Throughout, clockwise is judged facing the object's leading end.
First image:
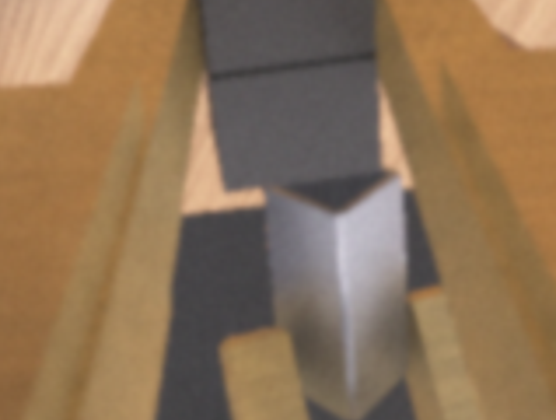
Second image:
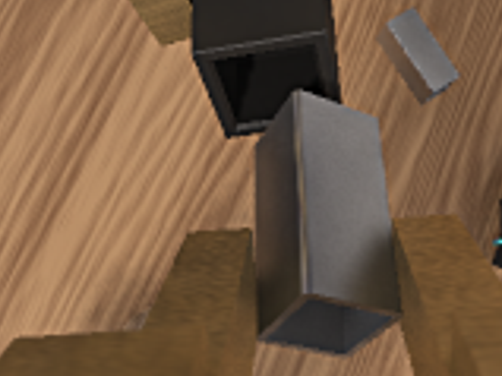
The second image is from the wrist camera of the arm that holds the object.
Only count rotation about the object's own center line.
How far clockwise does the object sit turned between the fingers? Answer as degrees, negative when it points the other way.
-32

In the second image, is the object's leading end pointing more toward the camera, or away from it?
Away

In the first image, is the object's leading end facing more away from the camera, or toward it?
Toward

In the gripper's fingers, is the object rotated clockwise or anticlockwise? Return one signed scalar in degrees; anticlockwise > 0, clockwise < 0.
32
